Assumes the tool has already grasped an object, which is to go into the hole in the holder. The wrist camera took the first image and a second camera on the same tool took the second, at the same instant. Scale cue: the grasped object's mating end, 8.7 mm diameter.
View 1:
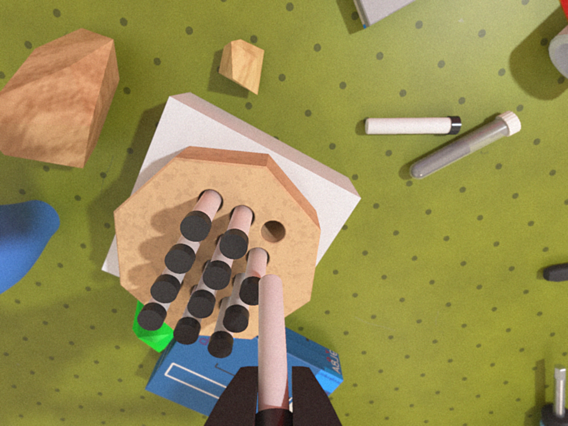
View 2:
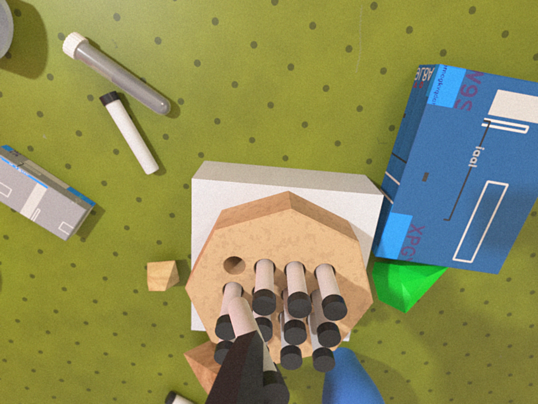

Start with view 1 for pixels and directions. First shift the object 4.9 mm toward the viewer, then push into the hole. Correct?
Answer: Not yet. Tilt the object's back end 4° to the left and 18° toward the viewer, pivoting on its tip. Then make that move, and push it straight in.
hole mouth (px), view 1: (272, 232)
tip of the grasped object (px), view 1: (270, 280)
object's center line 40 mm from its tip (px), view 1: (273, 393)
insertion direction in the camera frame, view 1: [0.00, -0.38, 0.93]
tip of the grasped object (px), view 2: (237, 305)
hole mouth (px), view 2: (234, 266)
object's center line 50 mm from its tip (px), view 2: (270, 397)
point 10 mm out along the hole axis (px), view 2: (232, 277)
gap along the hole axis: 32.1 mm
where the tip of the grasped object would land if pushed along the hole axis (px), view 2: (243, 263)
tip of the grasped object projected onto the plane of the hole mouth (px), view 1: (272, 241)
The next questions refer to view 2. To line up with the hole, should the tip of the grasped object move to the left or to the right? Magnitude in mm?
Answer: left, 4.2 mm
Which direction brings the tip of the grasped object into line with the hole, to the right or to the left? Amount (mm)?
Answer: left, 4.2 mm
